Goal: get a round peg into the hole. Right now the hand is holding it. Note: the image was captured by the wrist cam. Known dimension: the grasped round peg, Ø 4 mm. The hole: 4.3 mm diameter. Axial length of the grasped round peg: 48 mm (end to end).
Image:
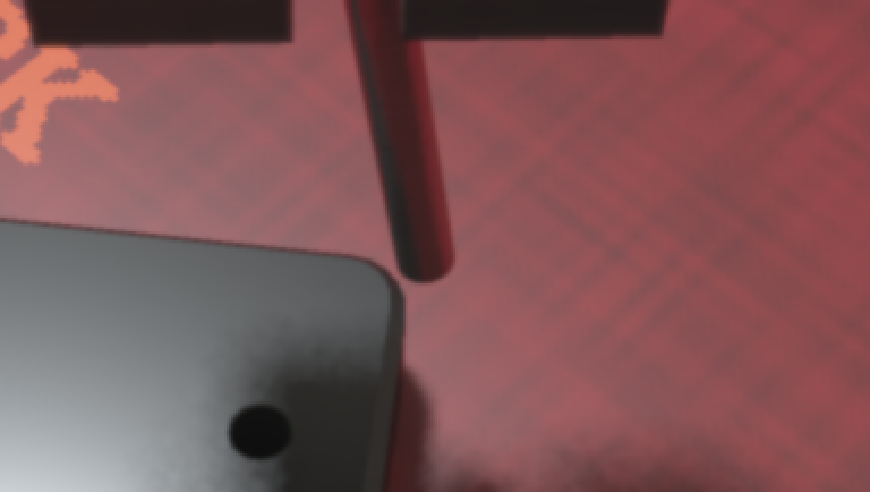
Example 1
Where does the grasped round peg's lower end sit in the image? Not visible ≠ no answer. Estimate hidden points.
[426, 264]
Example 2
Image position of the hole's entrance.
[260, 431]
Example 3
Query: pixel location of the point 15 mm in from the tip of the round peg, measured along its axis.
[399, 111]
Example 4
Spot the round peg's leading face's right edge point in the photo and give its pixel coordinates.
[449, 261]
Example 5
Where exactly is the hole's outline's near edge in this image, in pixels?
[260, 458]
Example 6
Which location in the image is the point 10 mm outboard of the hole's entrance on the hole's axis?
[252, 357]
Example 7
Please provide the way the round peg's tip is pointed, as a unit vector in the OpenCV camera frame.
[0.15, 0.48, 0.86]
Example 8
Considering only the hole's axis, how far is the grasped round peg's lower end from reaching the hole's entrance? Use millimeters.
9.2 mm
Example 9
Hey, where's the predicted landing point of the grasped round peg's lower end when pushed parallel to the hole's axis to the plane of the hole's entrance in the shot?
[422, 336]
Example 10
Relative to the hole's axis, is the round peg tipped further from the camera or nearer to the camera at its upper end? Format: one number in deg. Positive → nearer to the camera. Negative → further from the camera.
-4
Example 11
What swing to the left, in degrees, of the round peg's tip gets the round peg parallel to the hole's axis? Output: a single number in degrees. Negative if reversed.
8
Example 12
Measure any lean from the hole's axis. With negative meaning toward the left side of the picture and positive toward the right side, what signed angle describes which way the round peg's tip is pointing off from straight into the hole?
+8°
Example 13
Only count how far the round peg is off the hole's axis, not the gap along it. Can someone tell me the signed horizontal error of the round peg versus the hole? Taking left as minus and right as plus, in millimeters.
+11.7 mm
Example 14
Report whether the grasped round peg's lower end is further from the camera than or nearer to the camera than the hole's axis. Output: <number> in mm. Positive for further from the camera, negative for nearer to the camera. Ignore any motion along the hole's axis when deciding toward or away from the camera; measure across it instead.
7.5
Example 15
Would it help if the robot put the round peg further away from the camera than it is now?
No
